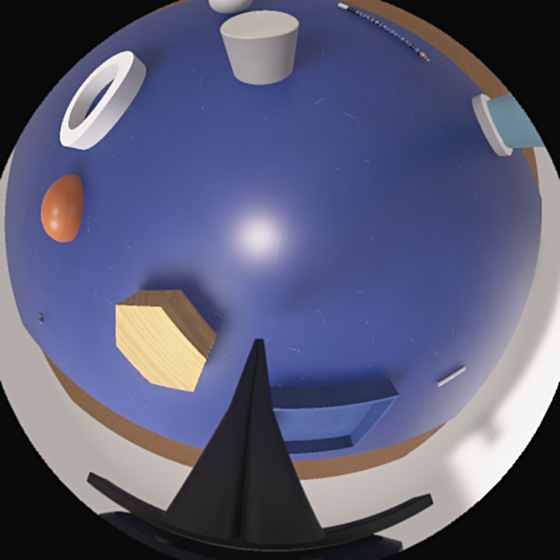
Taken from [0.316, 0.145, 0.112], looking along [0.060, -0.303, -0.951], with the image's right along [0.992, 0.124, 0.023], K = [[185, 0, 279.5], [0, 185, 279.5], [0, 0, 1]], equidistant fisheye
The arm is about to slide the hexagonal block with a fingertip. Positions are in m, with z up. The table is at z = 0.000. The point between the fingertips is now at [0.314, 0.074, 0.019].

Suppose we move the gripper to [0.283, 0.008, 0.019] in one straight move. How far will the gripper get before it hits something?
All the way

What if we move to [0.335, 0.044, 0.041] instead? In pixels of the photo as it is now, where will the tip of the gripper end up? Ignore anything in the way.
[287, 400]
